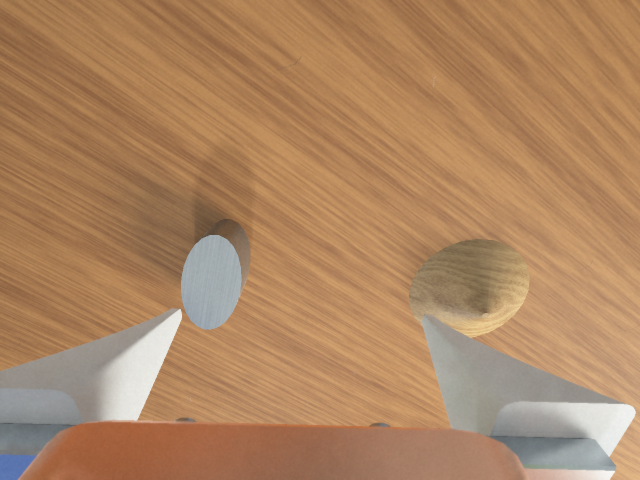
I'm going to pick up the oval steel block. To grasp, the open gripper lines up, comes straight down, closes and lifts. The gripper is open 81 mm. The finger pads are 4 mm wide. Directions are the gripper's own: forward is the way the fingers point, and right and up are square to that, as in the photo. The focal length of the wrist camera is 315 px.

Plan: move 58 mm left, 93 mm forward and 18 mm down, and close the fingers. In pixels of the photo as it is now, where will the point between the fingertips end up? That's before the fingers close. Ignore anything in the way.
(220, 243)

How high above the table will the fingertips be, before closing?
5 mm

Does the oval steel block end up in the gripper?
Yes.

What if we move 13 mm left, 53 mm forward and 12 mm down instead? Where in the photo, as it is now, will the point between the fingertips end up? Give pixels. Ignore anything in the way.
(284, 268)

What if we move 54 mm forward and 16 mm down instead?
(309, 275)
